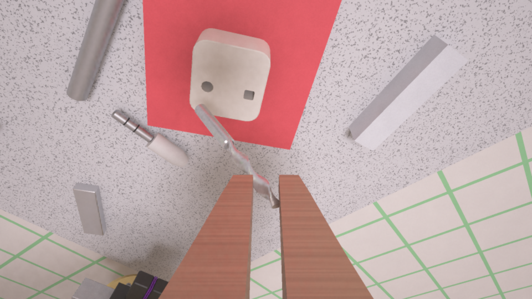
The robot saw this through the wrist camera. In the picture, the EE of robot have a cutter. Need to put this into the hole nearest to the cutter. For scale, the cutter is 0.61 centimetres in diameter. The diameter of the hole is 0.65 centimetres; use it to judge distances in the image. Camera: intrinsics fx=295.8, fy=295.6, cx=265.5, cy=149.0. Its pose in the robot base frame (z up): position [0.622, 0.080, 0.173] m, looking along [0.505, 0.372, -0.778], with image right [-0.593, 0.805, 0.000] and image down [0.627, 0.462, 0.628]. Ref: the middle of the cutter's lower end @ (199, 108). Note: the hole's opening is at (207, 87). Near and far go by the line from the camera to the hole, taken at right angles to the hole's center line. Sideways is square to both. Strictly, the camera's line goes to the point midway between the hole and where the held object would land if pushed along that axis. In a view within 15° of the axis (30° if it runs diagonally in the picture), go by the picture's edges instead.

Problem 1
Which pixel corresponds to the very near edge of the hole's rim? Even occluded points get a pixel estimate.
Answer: (208, 82)
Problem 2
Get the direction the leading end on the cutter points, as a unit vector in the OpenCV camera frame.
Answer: [-0.55, -0.61, 0.57]
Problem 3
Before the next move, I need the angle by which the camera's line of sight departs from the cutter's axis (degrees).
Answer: 41
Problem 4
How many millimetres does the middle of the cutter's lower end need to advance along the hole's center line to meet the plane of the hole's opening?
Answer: 23.0 mm
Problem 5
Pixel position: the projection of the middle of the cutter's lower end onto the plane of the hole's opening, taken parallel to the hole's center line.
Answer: (207, 87)
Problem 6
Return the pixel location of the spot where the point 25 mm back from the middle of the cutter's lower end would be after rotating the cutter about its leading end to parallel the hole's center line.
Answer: (189, 138)
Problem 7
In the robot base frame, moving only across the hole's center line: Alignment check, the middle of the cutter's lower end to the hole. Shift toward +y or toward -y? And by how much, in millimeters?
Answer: 0.0 mm
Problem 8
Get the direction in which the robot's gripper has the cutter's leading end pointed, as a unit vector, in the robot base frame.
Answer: [0.24, -0.51, -0.83]
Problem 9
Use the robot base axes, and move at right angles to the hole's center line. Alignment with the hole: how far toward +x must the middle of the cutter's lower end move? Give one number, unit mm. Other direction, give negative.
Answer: 0.0
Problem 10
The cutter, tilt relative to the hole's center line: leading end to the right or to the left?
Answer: Left
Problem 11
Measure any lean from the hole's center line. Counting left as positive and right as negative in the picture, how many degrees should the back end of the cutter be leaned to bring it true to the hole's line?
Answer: 33°
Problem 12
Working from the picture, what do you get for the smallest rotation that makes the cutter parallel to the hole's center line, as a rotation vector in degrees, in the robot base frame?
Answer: [31, 14, 0]
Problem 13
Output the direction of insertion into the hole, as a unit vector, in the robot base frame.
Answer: [0.00, 0.00, -1.00]
